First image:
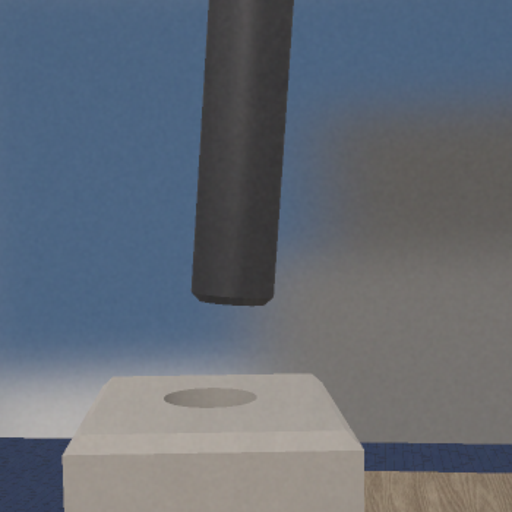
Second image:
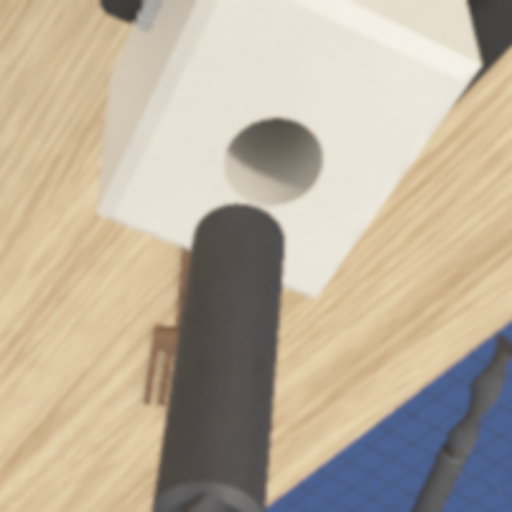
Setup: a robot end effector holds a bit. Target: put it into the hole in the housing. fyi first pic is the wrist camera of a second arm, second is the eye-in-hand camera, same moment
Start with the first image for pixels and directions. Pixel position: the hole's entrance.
(210, 397)
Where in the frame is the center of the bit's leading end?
(231, 302)
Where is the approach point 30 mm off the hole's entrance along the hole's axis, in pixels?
(206, 161)
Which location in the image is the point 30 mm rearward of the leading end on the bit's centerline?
(246, 70)
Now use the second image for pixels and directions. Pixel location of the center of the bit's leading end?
(239, 237)
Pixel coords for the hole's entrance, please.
(273, 163)
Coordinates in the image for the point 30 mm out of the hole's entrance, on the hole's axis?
(281, 331)
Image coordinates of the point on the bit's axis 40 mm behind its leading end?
(210, 495)
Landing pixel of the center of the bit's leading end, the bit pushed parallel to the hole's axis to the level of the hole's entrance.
(238, 176)
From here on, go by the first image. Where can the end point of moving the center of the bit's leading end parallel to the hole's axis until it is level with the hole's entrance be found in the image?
(232, 391)
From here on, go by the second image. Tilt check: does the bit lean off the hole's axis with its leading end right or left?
right
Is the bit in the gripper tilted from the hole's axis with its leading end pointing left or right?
right
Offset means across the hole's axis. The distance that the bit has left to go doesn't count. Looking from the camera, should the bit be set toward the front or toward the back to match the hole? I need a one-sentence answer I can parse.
It should be set toward the front.
